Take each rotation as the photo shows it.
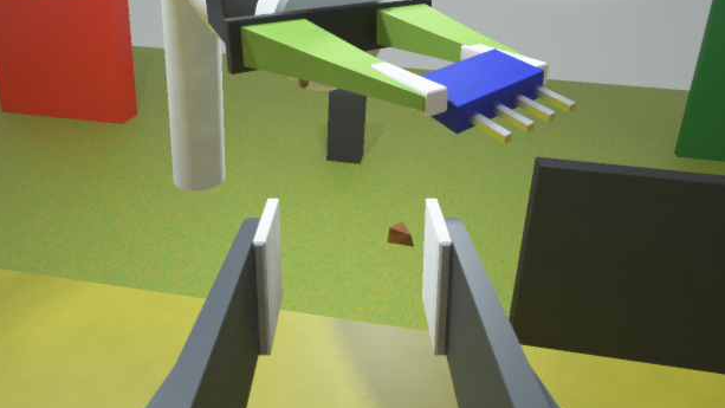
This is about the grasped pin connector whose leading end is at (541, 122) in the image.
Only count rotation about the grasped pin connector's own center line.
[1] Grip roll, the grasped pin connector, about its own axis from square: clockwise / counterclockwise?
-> Counterclockwise
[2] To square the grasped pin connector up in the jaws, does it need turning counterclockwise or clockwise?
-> Clockwise
